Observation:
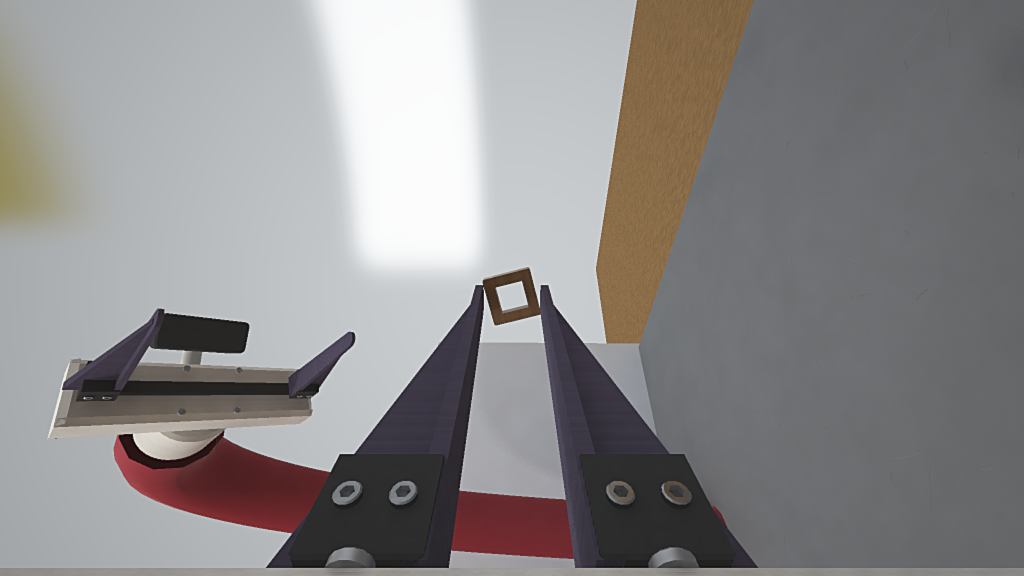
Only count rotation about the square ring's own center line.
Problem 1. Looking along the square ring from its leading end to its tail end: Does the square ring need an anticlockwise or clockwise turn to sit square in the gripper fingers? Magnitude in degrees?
Anticlockwise, 14.5°

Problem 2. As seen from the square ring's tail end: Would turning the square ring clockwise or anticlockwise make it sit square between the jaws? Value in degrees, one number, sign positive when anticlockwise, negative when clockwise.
-14.5

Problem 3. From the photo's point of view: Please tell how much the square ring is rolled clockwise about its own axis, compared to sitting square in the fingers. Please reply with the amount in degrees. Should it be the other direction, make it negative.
-14.5

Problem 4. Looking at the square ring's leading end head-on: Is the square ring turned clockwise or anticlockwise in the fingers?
Clockwise
